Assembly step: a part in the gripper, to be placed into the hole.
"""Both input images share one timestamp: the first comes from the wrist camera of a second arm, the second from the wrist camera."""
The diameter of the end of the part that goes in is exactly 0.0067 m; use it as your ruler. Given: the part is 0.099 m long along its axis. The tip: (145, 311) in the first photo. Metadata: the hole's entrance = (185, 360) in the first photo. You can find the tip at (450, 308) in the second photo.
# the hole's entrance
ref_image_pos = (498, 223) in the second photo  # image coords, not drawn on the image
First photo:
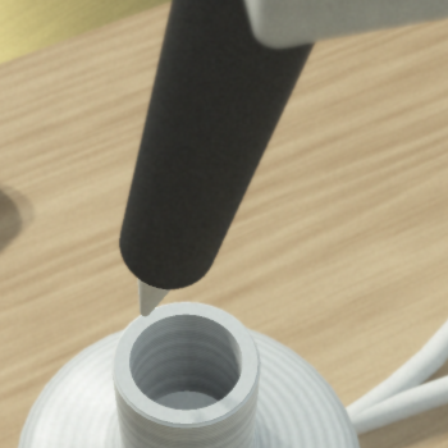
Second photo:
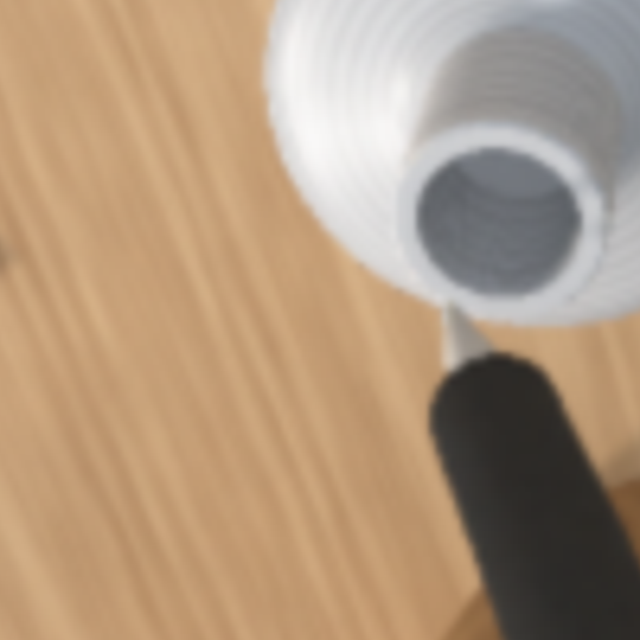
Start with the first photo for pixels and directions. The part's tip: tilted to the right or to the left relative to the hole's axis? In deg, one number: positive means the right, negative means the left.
-9

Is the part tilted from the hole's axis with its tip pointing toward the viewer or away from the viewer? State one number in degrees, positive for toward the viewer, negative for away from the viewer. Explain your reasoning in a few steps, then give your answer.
If it were straight, the part would be seen about 36° from end-on
It's seen about 21° from end-on
Its back end leans 36 - 21 = 15° toward the viewer, so its tip points away from the viewer
Answer: -15

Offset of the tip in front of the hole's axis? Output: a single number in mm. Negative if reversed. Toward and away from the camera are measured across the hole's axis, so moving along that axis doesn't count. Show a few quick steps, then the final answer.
The first photo: tip at (145, 311), hole at (185, 360)
The second photo: tip at (450, 308), hole at (498, 223)
Let g be the gap along the axis, d the offset away from the first photo's camera, and s the offset to the right in the first photo
s ≈ -4.9 mm
In the first photo it looks 6.1 mm out along the axis: 0.54 g + 0.84 d + 0.03 s = 6.1
In the second photo it looks -2.5 mm across the axis (right is positive): -1.0 d - 0.07 s = -2.5
Solving: g = 7.1 mm, d = 2.8 mm
Answer: -2.8

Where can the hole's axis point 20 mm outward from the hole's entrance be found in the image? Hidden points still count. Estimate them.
(184, 264)

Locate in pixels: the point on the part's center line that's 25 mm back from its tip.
(173, 226)

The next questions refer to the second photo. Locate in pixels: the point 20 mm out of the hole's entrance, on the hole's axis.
(472, 341)

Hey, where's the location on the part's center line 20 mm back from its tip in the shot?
(493, 411)

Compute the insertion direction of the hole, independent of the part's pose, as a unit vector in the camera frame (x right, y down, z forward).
[0.16, -0.34, 0.93]

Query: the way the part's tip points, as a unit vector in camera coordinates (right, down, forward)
[-0.12, -0.23, 0.97]

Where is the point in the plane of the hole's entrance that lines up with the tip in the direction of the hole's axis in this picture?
(460, 267)

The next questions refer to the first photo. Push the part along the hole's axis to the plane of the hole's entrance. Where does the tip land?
(147, 344)
